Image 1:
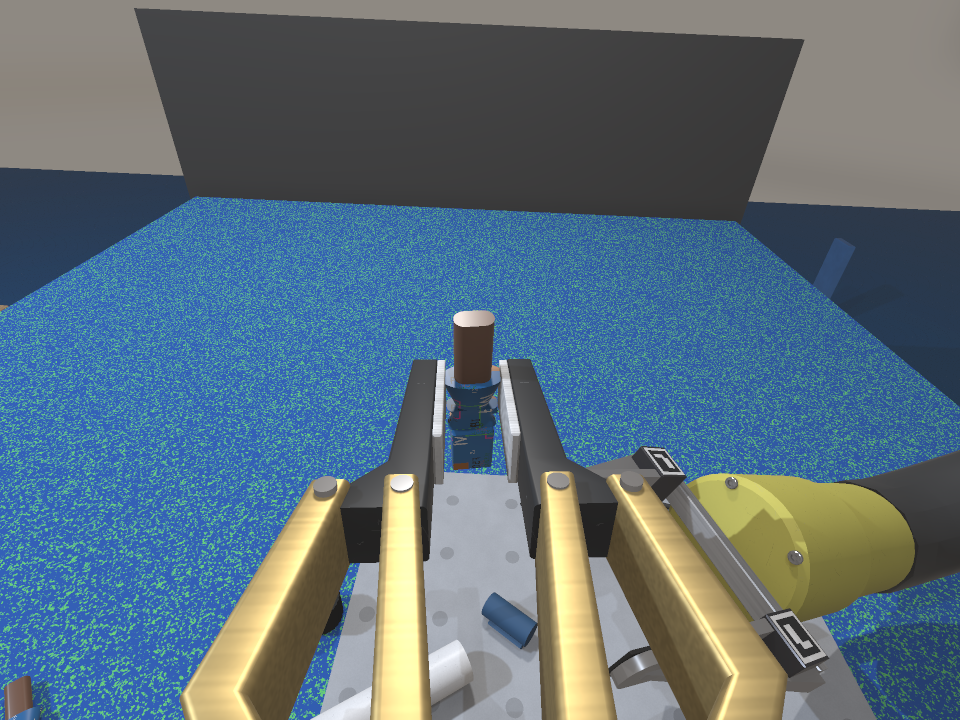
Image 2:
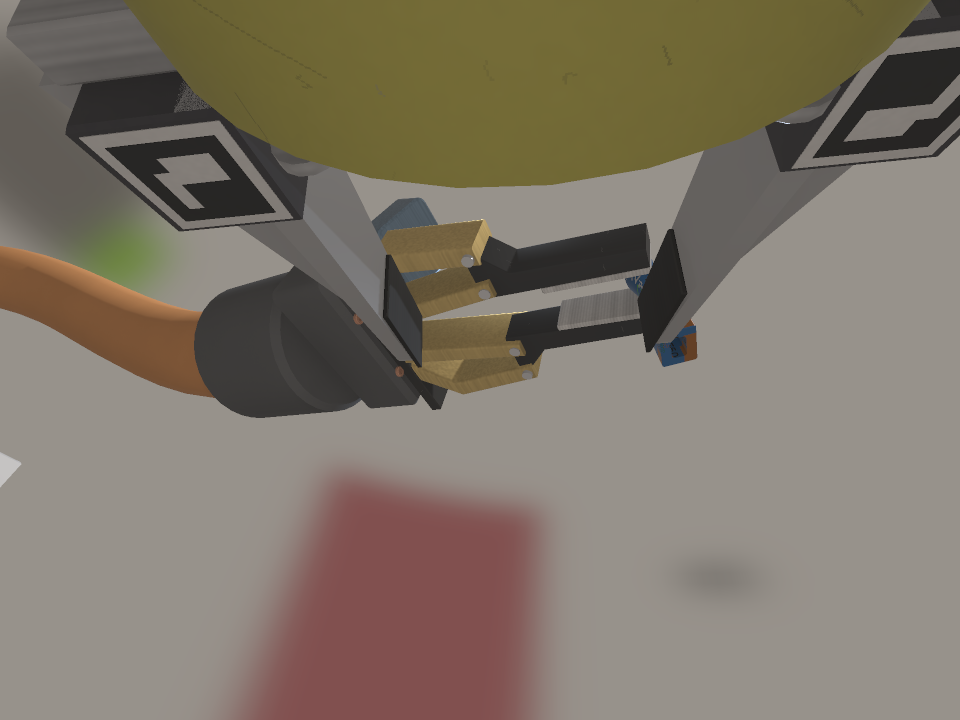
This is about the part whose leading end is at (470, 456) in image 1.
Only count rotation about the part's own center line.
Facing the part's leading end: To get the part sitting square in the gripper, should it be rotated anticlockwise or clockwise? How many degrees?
5° anticlockwise
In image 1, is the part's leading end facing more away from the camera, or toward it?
Away
